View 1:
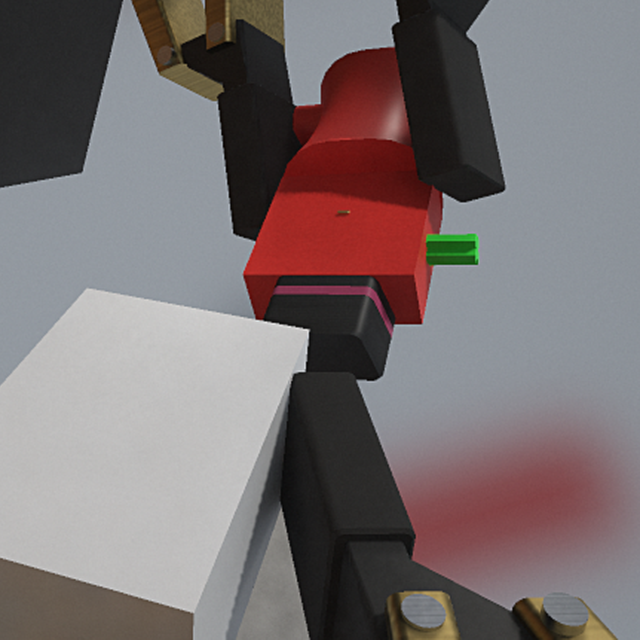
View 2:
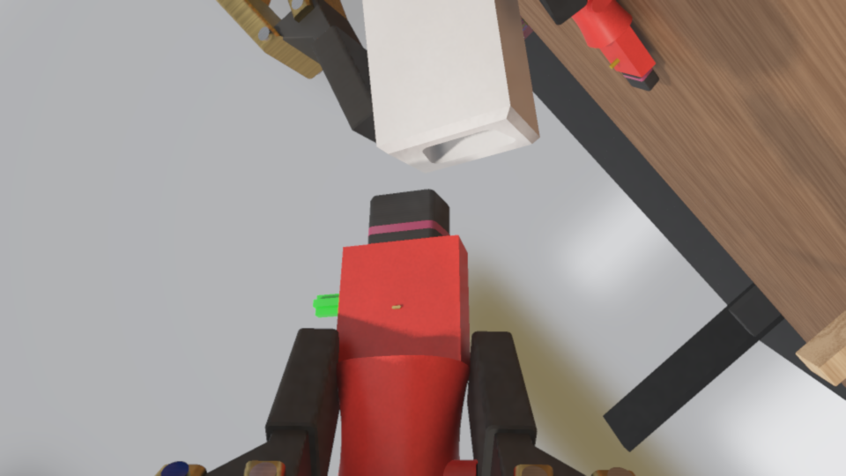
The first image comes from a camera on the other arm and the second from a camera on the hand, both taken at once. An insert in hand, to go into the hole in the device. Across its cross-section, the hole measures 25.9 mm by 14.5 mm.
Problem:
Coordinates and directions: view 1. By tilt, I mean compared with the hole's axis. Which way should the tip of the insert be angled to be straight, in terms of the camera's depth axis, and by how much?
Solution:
Toward the camera, 13.9°
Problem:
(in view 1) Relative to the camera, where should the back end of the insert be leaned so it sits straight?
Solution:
Away from the camera
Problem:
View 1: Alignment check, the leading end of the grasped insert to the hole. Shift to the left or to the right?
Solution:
left
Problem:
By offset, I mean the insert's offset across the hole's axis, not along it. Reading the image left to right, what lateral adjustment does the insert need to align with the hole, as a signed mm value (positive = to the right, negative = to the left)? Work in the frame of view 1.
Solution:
-19 mm
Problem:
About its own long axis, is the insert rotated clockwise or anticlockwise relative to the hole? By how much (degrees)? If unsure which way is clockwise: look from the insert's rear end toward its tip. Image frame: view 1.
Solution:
12.7° clockwise
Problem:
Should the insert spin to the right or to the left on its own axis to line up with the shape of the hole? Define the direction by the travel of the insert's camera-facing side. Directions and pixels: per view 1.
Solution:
right
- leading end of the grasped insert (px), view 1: (313, 356)
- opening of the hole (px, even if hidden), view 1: (186, 364)
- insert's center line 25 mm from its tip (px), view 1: (340, 266)
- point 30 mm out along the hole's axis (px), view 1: (232, 286)
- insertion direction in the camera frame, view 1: [-0.33, 0.40, -0.85]
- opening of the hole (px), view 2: (465, 146)
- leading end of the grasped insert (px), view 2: (407, 201)
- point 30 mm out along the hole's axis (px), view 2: (479, 252)
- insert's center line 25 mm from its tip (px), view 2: (405, 282)
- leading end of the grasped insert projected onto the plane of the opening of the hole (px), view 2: (403, 165)
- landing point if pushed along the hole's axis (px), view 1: (300, 389)
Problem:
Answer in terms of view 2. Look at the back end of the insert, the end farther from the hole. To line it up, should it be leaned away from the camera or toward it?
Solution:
Away
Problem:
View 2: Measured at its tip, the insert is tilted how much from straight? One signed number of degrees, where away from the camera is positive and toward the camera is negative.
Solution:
+13.4°
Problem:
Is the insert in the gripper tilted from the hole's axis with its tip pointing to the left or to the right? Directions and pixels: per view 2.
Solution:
right
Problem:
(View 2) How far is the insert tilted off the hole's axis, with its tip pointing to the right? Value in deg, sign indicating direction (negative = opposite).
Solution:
6.0
